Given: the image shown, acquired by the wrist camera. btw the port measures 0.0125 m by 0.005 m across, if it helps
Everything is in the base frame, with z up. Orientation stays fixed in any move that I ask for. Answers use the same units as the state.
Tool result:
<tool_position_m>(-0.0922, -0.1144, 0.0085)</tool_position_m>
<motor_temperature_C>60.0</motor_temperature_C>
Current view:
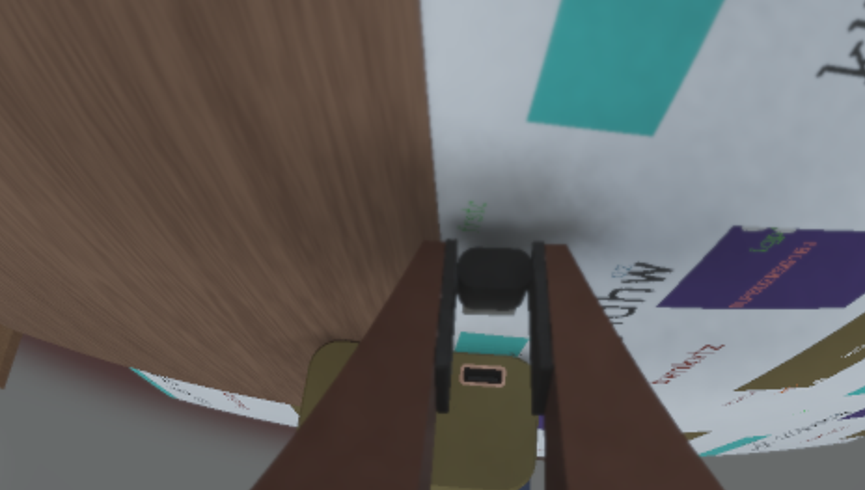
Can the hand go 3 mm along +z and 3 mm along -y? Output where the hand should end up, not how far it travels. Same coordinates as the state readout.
(-0.0922, -0.1174, 0.0115)
